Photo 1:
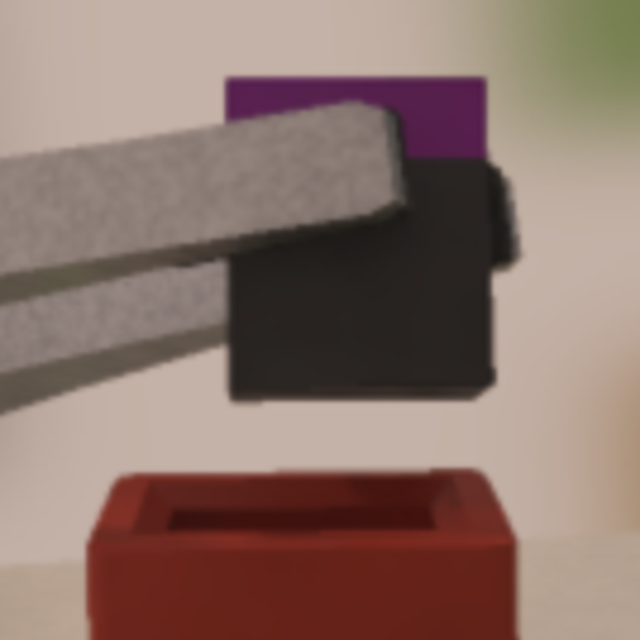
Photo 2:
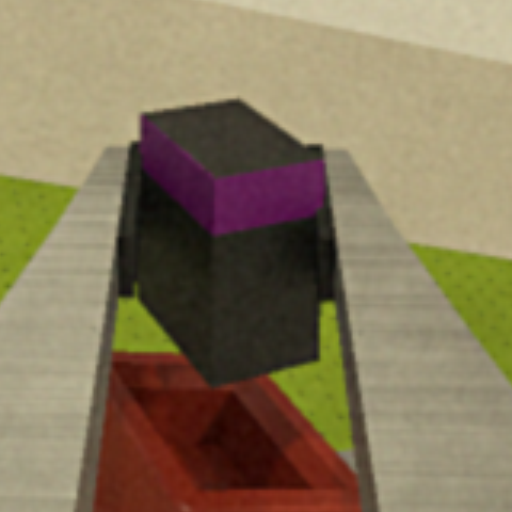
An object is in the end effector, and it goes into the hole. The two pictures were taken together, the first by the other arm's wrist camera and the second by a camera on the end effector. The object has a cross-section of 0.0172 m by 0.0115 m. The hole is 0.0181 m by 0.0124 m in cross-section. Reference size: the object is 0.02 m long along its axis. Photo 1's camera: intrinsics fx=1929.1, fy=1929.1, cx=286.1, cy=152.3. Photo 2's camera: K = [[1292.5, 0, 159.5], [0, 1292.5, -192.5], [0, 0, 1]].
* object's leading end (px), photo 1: [356, 394]
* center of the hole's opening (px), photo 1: [301, 503]
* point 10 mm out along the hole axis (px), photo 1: [298, 354]
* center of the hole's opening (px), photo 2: [222, 421]
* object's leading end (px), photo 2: [224, 330]
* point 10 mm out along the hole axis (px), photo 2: [246, 323]
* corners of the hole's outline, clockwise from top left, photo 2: [130, 371], [236, 374], [322, 477], [205, 478]
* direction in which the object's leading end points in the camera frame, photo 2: [-0.01, 0.99, 0.13]
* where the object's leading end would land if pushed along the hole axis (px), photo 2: [207, 400]
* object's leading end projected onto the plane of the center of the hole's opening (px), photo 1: [358, 502]

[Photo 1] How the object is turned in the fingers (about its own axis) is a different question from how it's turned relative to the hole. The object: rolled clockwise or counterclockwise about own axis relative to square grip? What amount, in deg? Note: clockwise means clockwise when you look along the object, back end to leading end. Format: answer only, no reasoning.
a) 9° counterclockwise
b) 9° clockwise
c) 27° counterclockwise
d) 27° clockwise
c

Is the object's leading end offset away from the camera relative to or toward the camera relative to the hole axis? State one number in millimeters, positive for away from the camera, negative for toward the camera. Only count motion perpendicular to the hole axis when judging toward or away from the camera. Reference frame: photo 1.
-0.1

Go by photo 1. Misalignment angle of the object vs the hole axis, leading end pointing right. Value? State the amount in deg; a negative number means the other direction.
0

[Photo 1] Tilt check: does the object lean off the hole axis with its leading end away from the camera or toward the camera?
toward

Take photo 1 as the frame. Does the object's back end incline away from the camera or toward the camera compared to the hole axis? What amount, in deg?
away, 14°

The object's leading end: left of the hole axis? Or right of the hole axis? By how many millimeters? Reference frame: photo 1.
right, 3.8 mm

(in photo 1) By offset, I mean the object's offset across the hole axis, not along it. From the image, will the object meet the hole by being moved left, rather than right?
Yes
